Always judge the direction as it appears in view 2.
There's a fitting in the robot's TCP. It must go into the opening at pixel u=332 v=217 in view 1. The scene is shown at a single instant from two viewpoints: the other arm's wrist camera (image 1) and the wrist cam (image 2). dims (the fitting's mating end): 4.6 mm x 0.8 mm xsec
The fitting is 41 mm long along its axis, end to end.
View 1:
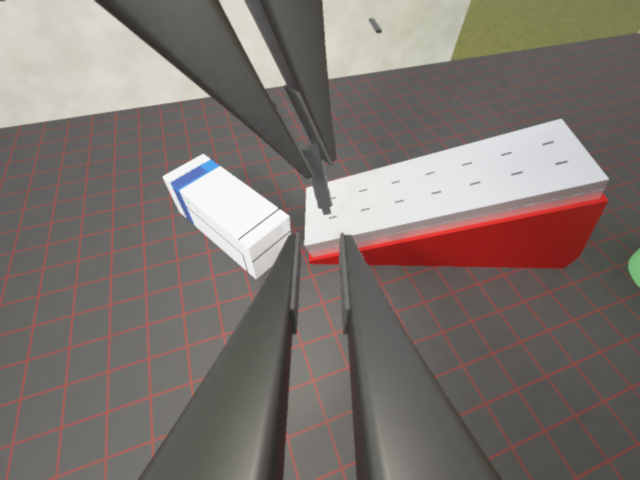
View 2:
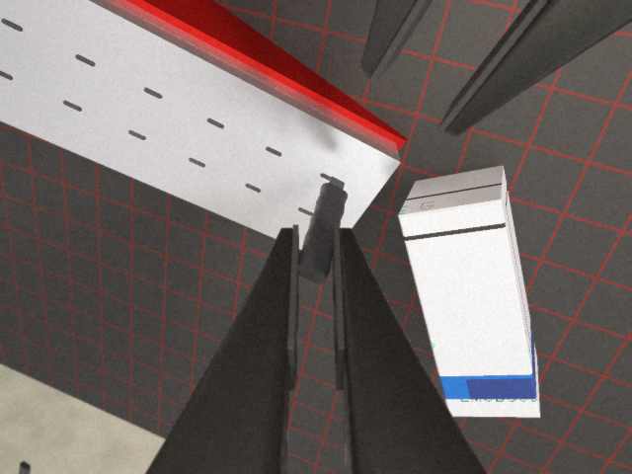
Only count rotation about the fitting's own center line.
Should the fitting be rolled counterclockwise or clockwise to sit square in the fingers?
counterclockwise
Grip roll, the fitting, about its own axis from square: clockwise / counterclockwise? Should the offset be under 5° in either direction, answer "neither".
clockwise
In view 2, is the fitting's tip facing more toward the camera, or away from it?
away
